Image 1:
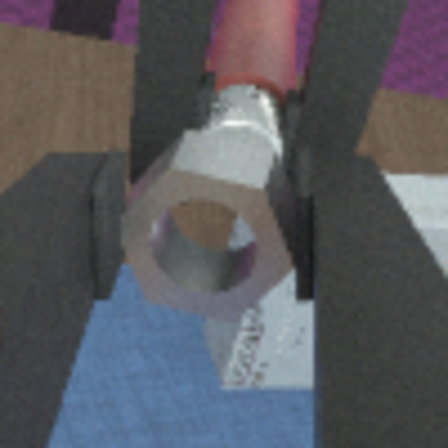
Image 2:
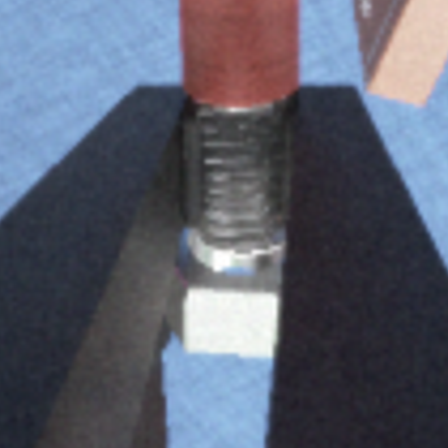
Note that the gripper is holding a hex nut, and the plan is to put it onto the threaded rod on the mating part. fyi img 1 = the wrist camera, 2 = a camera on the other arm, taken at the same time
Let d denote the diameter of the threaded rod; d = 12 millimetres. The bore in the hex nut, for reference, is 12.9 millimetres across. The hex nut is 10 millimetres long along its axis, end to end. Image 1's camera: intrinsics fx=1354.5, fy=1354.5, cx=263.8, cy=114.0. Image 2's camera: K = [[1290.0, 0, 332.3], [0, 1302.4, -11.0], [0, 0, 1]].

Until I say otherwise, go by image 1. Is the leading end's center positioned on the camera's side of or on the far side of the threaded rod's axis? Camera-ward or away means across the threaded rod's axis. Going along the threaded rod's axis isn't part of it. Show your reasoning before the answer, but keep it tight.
Image 1: leading end at (218, 205), threaded rod at (236, 165)
Image 2: leading end at (238, 239), threaded rod at (245, 234)
Let g be the gap along the axis, d the offset away from image 1's camera, and s the offset to the right in image 1
s ≈ -1.4 mm
In image 1 it looks 5.3 mm out along the axis: 0.31 g + 0.95 d + 0.01 s = 5.3
In image 2 it looks 0.6 mm out along the axis: 0.88 g - 0.47 d + 0.05 s = 0.6
Solving: g = 3.2 mm, d = 4.6 mm
So: far side

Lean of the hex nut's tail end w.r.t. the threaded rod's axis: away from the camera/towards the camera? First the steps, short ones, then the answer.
Leading end at (218, 205)
10 mm back along its center line: (203, 246)
If it were straight, that would be at (213, 233)
The difference has a component of 15.1 px away from the camera
At about 7.92 px/mm, that's 15.1 / 7.92 = 1.9 mm
Its tail end leans asin(1.9 / 10) = 11° that way, so its leading end points towards the camera
So: away

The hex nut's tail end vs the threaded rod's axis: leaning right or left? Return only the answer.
left

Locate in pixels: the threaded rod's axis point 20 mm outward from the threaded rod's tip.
(228, 218)

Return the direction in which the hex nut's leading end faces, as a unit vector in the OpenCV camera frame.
[0.15, -0.43, 0.89]

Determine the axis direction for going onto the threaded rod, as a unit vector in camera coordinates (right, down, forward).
[0.03, -0.27, 0.96]

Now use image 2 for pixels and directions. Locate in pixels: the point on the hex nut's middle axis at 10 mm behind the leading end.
(234, 298)

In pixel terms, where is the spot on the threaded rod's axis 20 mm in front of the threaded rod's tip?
(248, 374)

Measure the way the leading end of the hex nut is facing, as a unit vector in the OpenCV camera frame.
[0.08, -0.87, -0.48]

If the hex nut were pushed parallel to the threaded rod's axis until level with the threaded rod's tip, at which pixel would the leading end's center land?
(237, 216)

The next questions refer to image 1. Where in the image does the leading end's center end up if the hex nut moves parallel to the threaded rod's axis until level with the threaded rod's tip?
(220, 197)

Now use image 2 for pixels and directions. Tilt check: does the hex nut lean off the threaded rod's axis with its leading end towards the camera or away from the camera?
towards
